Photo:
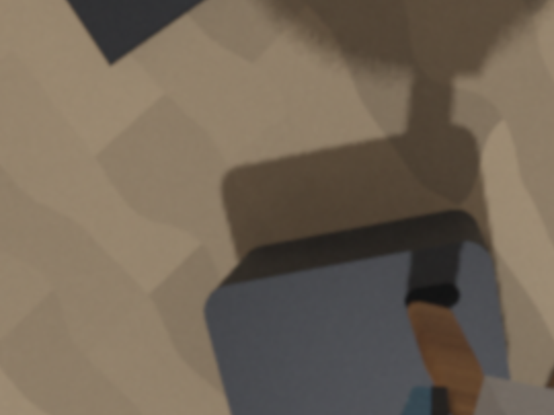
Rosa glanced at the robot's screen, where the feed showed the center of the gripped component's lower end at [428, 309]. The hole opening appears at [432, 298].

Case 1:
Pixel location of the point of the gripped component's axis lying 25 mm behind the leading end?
[443, 344]
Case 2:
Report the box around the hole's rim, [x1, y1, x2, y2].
[404, 282, 460, 313]
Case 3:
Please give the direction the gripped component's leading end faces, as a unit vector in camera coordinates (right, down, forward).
[-0.06, -0.35, 0.94]
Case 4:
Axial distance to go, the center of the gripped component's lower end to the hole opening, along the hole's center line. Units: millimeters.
Hard to tell from nearly end-on: about 0 to 4 mm. A side view would settle it.
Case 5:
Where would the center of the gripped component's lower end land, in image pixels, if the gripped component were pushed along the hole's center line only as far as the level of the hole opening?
[428, 308]
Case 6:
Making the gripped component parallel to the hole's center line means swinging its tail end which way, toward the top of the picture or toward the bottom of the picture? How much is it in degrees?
1° down
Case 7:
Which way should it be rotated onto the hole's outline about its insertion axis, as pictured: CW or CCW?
CCW
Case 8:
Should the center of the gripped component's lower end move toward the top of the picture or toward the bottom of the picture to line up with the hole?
Up
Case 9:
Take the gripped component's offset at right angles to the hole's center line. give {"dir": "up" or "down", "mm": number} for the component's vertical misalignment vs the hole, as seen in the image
{"dir": "down", "mm": 2.2}
